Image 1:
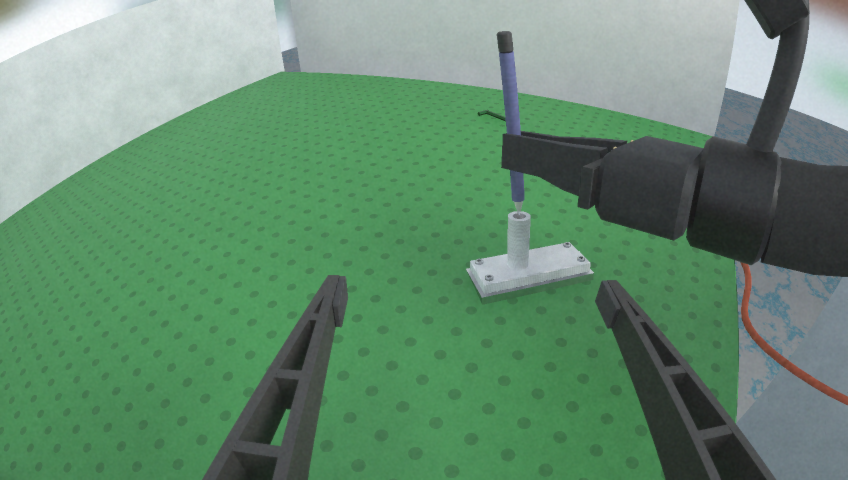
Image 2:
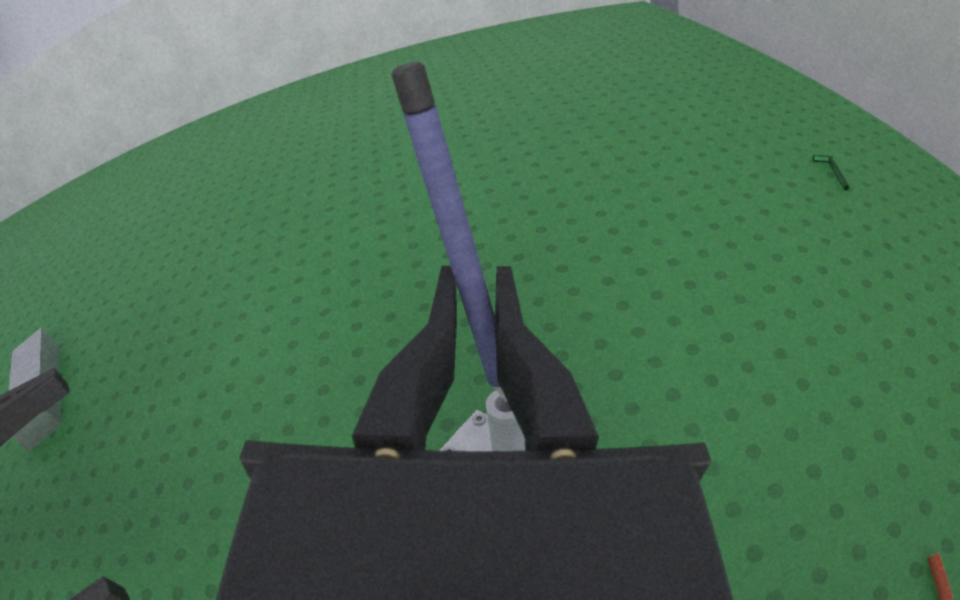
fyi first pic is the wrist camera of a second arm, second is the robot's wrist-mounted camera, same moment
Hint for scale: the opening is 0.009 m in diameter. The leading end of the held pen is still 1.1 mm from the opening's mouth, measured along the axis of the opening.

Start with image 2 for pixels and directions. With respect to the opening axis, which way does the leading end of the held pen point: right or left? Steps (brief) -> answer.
Leading end at (506, 400)
50 mm back along its center line: (474, 293)
If it were straight, that would be at (494, 290)
The difference has a component of 21.0 px left
At about 3.3 px/mm, that's 21.0 / 3.3 = 6.4 mm
Its tail end leans asin(6.4 / 50) = 7° that way, so its leading end points right
Answer: right

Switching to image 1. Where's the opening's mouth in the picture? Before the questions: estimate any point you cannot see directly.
(519, 216)

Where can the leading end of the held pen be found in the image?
(519, 214)

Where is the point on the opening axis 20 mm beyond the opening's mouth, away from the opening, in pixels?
(519, 188)

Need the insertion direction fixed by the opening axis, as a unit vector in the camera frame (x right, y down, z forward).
[0.08, 0.87, 0.49]

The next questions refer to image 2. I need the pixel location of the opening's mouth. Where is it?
(506, 403)

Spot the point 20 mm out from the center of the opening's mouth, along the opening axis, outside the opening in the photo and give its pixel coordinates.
(502, 364)

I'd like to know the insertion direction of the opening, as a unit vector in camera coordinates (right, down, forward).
[0.10, 0.79, 0.60]

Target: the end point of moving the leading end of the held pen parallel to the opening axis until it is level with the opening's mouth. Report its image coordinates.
(506, 402)

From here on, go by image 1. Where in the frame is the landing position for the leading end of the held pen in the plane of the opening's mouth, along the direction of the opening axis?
(519, 216)

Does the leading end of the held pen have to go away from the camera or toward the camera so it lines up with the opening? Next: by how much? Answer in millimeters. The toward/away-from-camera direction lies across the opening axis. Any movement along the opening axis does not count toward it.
0.0 mm
